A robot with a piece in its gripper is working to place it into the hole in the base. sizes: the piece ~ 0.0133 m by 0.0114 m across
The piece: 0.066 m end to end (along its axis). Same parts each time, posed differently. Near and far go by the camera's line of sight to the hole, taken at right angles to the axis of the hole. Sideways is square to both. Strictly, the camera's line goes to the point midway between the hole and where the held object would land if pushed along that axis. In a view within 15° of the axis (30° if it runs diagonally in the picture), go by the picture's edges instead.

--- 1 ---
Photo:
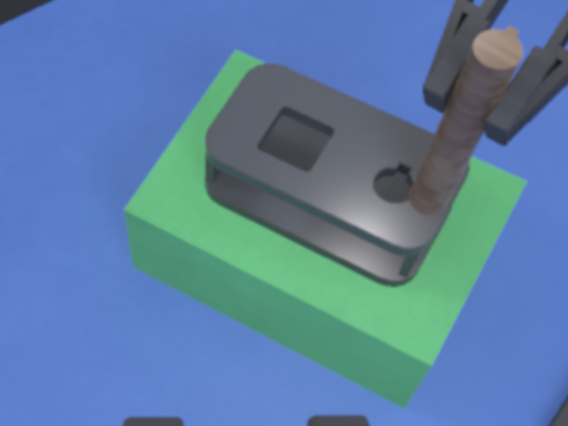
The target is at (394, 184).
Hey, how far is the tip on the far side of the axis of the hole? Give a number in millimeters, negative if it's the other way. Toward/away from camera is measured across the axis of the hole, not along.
-2
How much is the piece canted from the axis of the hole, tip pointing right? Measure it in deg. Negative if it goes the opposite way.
-1.0
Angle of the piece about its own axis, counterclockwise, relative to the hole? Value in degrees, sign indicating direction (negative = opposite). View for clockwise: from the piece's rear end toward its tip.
-7.8
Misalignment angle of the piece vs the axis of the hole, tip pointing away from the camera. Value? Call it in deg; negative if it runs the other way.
0.1
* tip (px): (428, 198)
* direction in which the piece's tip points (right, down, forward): [0.00, 0.38, 0.93]

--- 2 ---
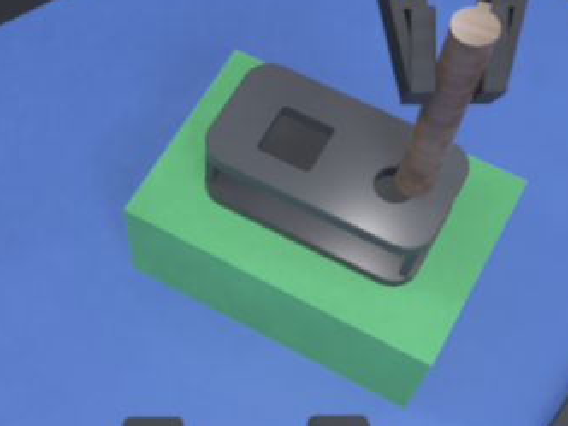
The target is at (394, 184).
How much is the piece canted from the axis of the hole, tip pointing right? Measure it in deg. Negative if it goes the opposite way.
0.0
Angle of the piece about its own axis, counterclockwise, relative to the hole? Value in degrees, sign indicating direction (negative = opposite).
5.9
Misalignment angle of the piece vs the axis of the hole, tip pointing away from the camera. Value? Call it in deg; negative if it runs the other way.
0.0
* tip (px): (414, 181)
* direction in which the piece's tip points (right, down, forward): [0.02, 0.39, 0.92]

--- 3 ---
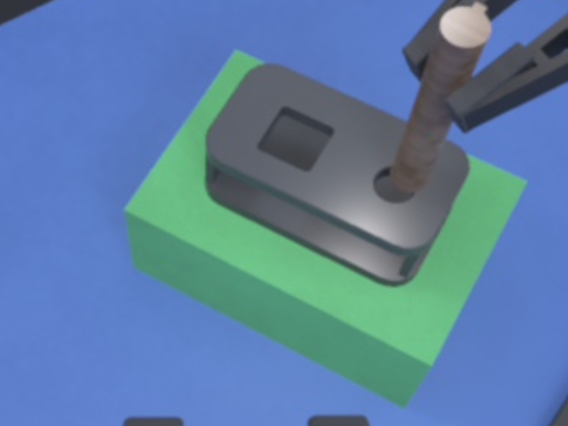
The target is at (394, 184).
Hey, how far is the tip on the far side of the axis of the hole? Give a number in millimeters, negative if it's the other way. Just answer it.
2
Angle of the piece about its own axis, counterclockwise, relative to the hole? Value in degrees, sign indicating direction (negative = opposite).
-4.6
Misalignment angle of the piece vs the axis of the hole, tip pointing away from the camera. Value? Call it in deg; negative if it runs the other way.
2.3
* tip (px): (409, 175)
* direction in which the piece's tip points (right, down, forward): [0.03, 0.35, 0.94]

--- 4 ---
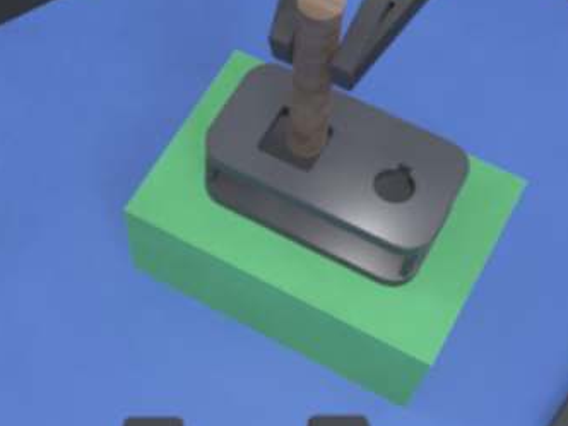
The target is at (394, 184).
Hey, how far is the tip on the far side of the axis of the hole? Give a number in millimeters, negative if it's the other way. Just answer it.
7
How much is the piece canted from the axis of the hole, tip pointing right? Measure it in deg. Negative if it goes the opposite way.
1.5
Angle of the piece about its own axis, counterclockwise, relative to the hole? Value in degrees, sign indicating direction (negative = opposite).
0.0
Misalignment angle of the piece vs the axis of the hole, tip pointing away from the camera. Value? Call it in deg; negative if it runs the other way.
5.8
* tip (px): (306, 140)
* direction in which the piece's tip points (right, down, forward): [0.07, 0.30, 0.95]

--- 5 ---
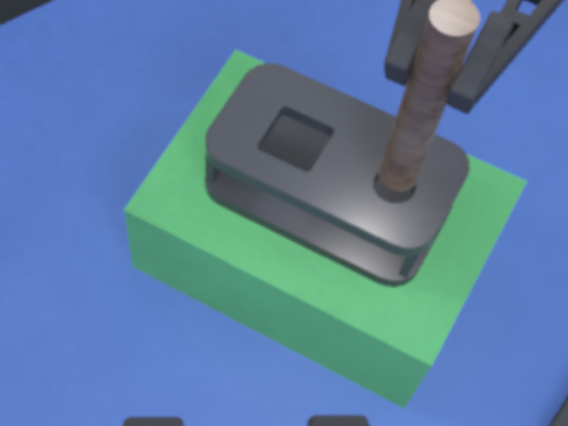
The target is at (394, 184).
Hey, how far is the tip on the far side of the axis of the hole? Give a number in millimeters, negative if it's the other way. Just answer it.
0
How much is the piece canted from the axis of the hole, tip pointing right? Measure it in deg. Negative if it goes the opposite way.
0.0
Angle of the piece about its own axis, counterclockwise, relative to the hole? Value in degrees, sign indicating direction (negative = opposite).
0.0
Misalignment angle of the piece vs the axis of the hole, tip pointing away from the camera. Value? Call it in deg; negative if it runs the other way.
0.0
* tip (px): (398, 174)
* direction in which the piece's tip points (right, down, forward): [0.02, 0.39, 0.92]

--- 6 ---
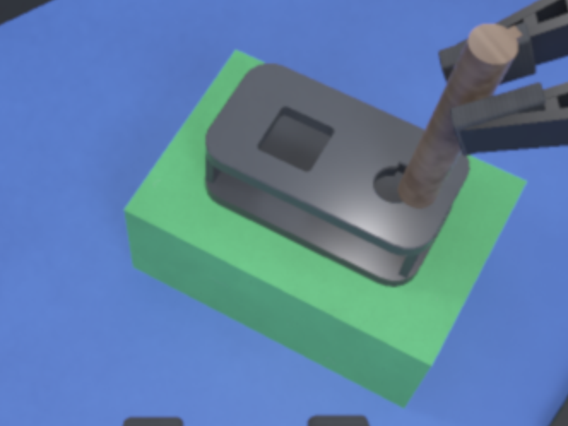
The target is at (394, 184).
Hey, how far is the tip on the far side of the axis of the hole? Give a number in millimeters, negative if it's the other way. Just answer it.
-1
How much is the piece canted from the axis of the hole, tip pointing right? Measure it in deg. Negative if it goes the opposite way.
-3.0
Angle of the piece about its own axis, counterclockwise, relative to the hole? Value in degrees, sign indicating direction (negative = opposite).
-28.1
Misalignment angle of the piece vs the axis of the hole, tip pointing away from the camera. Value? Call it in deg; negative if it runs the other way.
0.2
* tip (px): (417, 191)
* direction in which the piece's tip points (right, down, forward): [-0.03, 0.37, 0.93]

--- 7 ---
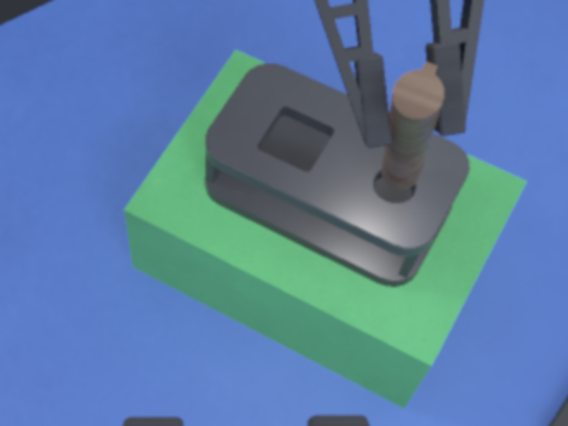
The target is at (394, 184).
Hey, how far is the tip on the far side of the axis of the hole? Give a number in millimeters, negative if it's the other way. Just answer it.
2
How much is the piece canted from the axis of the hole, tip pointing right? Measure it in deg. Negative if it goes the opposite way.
1.9
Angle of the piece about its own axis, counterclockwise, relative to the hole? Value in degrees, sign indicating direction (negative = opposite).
4.2
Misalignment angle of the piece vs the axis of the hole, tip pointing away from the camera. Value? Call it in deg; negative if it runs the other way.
19.8
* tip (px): (401, 170)
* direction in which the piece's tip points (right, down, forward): [0.17, 0.08, 0.98]

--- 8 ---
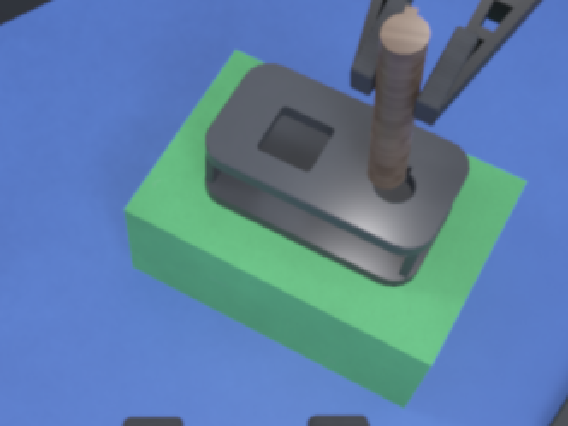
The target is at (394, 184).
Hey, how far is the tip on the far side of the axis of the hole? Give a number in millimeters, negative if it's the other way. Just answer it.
3
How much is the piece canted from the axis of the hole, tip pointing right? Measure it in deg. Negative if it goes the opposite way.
5.2
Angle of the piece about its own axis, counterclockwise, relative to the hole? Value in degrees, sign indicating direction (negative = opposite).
12.9
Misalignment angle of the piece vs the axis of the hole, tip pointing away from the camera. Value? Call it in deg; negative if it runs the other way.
5.9
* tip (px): (386, 172)
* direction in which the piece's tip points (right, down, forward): [0.14, 0.32, 0.94]
